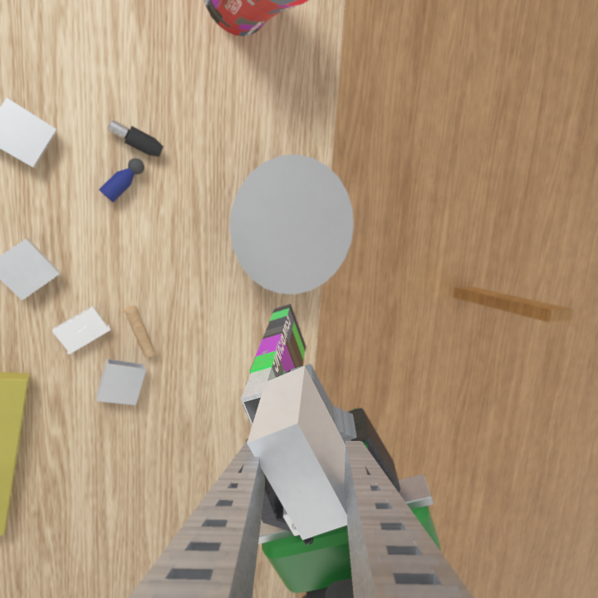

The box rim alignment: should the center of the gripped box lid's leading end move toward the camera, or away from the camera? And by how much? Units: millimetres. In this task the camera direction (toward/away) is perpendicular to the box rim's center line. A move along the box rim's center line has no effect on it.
Away, 14.5 mm
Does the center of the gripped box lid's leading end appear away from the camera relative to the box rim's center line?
No
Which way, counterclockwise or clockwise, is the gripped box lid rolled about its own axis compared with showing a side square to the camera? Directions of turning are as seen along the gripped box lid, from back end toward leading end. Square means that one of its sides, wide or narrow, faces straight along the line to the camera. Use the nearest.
Counterclockwise
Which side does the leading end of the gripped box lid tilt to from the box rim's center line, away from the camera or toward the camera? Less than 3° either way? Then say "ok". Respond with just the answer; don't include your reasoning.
ok
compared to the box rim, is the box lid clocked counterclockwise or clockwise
counterclockwise
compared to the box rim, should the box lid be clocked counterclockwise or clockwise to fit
clockwise
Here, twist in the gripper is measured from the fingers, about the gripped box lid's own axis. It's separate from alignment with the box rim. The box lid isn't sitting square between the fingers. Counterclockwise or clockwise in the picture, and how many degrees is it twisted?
Counterclockwise, 26°
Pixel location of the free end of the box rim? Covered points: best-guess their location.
[265, 427]
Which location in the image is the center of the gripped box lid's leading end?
[306, 414]
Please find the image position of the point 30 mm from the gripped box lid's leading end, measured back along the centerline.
[300, 480]
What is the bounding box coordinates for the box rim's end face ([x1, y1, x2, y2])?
[240, 392, 289, 460]
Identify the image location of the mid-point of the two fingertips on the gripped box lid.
[304, 464]
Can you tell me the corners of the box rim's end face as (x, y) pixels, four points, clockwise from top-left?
[240, 398], [264, 392], [289, 454], [266, 460]
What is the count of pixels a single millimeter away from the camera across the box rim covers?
2.5
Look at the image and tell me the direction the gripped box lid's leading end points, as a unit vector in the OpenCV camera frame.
[0.07, -0.27, 0.96]
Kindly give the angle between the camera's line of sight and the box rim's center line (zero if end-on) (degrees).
34°
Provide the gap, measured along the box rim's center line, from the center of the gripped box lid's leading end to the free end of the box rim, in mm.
11.1 mm
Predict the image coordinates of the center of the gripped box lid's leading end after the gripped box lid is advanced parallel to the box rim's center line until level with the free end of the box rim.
[308, 396]
